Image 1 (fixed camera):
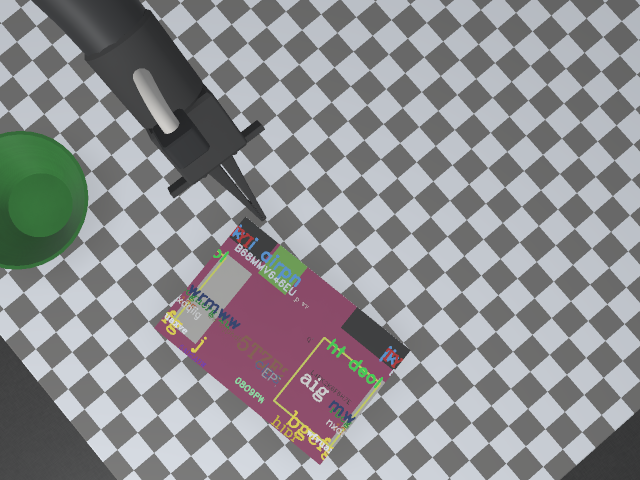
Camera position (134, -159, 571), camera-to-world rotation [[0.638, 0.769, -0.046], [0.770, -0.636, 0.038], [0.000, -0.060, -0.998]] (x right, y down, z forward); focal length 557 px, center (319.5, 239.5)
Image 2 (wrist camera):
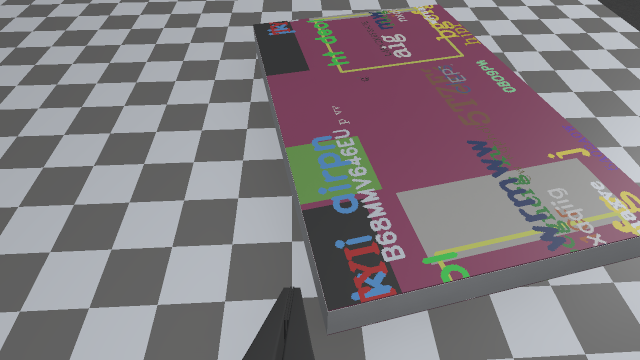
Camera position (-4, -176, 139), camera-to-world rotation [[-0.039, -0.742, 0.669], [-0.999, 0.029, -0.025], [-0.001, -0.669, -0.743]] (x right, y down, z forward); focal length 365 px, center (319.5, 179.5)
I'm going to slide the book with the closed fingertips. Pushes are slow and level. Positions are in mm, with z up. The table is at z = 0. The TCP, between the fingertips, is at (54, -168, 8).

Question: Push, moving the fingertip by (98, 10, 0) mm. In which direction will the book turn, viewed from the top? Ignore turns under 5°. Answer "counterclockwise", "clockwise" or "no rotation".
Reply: no rotation
